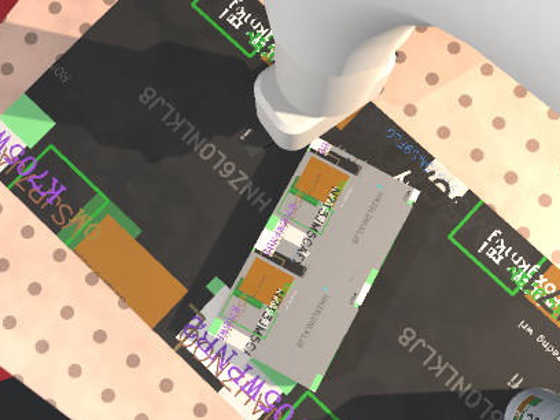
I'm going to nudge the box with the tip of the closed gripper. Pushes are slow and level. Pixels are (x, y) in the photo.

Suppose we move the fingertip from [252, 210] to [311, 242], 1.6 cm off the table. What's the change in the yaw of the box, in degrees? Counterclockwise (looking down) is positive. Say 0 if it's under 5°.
-20
